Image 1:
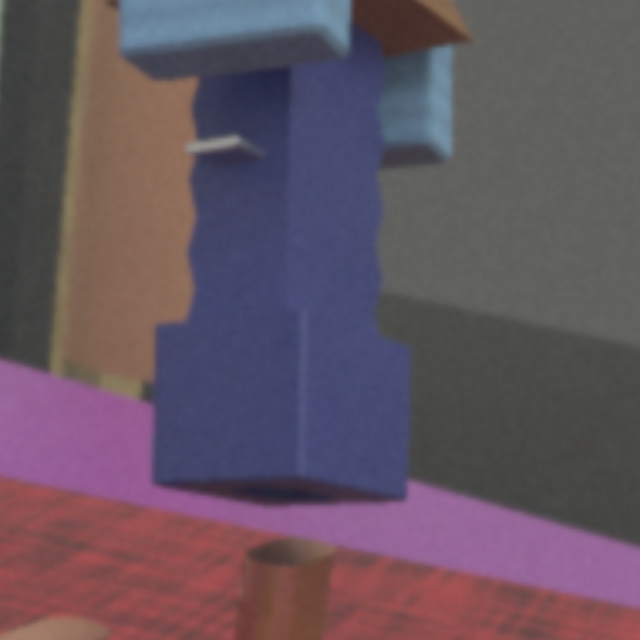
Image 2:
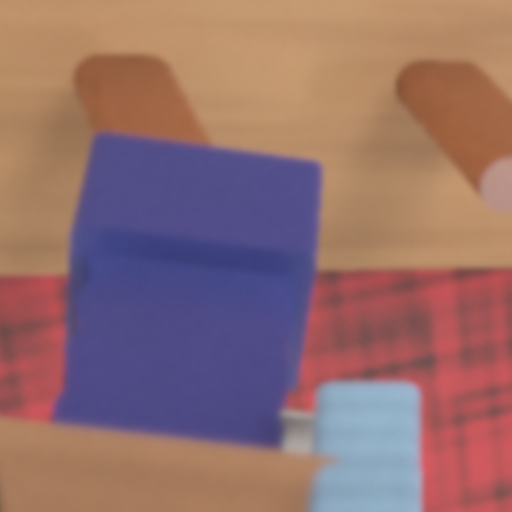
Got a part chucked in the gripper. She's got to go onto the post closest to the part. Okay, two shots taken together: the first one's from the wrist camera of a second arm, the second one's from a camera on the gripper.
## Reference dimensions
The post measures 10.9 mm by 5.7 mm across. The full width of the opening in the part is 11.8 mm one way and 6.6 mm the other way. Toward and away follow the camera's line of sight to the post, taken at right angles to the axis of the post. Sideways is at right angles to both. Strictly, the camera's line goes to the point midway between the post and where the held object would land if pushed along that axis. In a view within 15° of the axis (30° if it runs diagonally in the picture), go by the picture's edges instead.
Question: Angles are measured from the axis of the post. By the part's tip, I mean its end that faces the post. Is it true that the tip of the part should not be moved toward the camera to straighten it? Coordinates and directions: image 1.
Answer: Yes
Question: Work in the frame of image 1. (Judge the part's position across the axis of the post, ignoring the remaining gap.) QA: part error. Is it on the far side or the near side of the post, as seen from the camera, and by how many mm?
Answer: Near side, 1.2 mm
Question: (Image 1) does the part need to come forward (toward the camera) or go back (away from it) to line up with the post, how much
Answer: back, 1.2 mm
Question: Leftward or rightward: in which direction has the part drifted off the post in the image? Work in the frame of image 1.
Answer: Leftward
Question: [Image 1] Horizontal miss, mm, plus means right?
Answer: -1.4 mm
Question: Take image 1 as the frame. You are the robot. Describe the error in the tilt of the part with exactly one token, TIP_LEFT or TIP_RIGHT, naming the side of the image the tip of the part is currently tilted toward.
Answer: TIP_RIGHT
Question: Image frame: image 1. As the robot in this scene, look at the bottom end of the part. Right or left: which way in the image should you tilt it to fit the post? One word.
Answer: left
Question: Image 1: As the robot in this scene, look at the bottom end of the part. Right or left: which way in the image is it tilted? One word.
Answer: right
